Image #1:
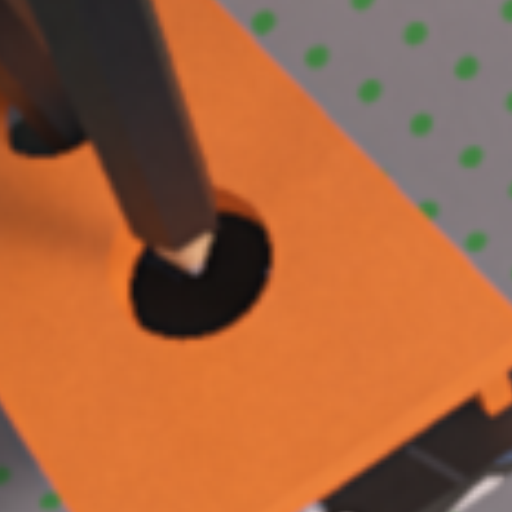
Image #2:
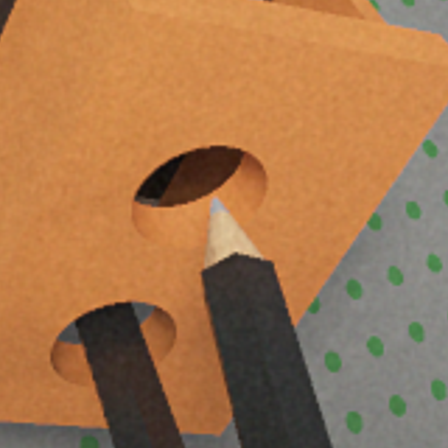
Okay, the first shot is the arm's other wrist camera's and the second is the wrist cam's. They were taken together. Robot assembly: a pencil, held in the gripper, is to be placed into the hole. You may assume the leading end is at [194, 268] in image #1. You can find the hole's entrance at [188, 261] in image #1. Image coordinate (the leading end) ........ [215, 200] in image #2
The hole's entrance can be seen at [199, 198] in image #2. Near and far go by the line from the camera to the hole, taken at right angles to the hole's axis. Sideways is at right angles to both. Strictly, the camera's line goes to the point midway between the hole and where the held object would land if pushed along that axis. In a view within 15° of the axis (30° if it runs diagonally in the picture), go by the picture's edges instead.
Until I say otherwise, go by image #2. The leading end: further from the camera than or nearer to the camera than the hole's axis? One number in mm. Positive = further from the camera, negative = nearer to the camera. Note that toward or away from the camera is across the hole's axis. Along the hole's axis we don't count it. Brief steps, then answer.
Image #2: leading end at [215, 200], hole at [199, 198]
Image #1: leading end at [194, 268], hole at [188, 261]
Let g be the gap along the axis, d the offset away from image #2's camera, and s the offset to the right in image #2
s ≈ 1.5 mm
In image #2 it looks 0.9 mm out along the axis: 0.77 g + 0.63 d = 0.9
In image #1 it looks 0.0 mm across the axis (right is positive): -0.67 d - 0.74 s = 0.0
Solving: g = 2.5 mm, d = -1.7 mm
Final answer: -1.7
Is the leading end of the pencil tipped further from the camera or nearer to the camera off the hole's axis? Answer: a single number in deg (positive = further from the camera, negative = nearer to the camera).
4
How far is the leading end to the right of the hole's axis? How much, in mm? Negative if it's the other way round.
1.5
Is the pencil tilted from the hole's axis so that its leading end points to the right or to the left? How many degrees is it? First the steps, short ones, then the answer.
Leading end at [215, 200]
20 mm back along its center line: [257, 348]
If it were straight, that would be at [287, 347]
The difference has a component of 27.6 px to the left
At about 10.01 px/mm, that's 27.6 / 10.01 = 2.8 mm
Its tail end leans asin(2.8 / 20) = 8° that way, so its leading end points to the right
Final answer: 8 deg right
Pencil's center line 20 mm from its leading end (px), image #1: [154, 164]
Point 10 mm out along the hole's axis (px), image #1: [158, 225]
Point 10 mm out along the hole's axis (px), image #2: [231, 264]
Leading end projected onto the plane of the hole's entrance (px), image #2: [207, 184]
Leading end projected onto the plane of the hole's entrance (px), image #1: [202, 277]
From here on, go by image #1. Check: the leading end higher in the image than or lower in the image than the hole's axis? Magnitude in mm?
2.0 mm lower
